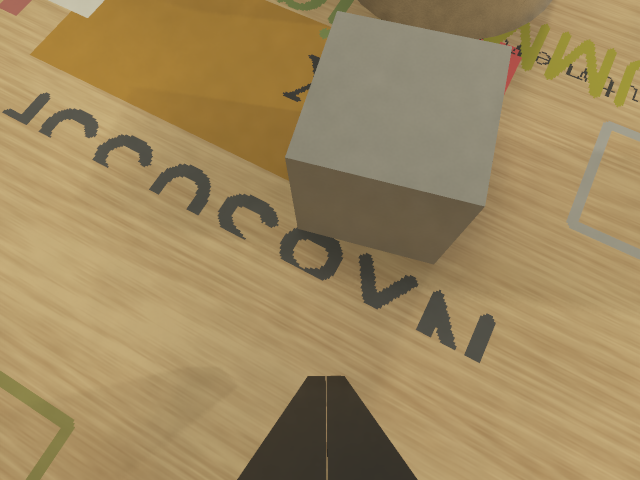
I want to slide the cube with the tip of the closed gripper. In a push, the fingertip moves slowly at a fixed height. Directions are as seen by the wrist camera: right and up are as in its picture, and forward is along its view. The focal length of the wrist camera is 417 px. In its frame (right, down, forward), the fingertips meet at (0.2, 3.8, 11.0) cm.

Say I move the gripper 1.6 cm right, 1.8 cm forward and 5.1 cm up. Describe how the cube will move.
It slides along with almost no turn.

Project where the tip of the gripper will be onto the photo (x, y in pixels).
(376, 197)

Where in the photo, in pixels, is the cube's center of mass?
(390, 150)

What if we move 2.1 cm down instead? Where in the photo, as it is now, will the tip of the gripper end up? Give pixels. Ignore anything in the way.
(326, 465)

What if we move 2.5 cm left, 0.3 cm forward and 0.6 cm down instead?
(234, 402)

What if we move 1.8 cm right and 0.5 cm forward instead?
(392, 378)
